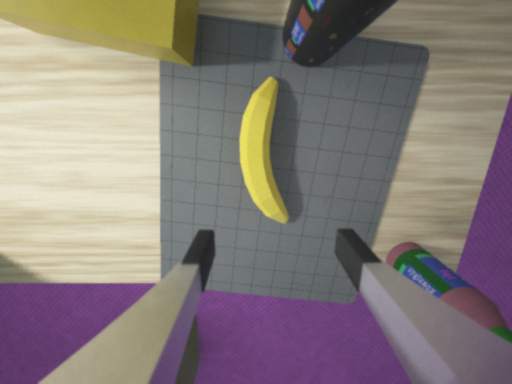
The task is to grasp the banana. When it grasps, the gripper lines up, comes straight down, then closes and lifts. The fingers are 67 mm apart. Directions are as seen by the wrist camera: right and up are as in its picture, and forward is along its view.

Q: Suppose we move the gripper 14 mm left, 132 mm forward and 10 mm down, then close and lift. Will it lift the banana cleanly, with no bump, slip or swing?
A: No.

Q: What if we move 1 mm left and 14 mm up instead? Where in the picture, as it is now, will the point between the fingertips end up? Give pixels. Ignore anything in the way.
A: (273, 216)

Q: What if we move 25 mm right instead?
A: (320, 241)
